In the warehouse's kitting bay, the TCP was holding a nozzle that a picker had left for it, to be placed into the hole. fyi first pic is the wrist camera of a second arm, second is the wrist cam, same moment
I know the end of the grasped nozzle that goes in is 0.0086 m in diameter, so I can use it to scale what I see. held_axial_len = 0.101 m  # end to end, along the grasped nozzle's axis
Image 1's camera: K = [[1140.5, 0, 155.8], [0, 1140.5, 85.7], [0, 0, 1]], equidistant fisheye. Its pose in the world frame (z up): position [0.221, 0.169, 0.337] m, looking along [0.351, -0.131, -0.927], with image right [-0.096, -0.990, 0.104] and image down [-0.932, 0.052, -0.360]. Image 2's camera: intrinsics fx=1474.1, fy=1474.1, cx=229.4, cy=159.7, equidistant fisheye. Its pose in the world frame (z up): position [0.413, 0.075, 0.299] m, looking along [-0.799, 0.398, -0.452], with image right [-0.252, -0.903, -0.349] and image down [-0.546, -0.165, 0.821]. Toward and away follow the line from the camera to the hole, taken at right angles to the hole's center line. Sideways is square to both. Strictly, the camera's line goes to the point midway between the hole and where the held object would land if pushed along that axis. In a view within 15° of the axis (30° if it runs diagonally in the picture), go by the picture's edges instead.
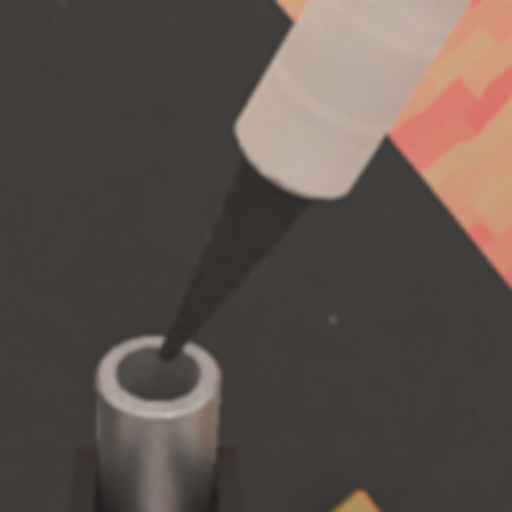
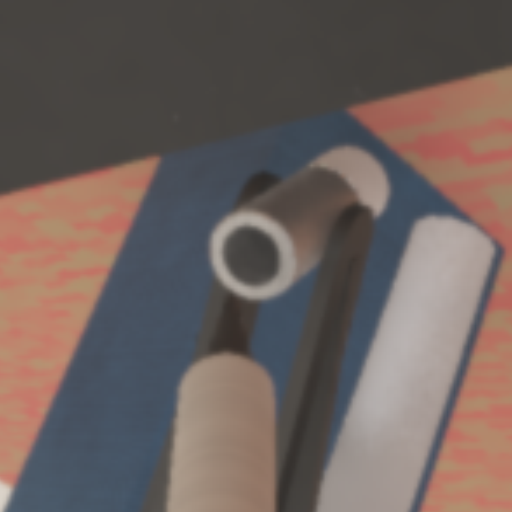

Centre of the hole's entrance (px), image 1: x=158, y=373
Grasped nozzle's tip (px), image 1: x=165, y=356
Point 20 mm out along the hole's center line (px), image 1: x=160, y=220
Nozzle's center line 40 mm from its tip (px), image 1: x=365, y=38
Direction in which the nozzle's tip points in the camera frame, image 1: [-0.43, 0.79, 0.43]
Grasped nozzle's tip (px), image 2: x=231, y=298
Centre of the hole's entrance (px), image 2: x=251, y=256
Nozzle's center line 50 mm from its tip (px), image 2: x=221, y=499
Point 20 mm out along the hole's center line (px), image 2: x=188, y=300
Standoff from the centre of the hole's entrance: 0.62 cm
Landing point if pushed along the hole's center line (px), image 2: x=249, y=285
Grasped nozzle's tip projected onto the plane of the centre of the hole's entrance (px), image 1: x=164, y=400
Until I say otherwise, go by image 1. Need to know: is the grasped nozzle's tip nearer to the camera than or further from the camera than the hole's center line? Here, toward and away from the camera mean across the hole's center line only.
Nearer
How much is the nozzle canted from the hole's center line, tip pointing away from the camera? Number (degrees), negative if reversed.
1
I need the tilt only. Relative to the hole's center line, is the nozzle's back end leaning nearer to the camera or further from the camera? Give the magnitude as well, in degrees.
Nearer, 1°
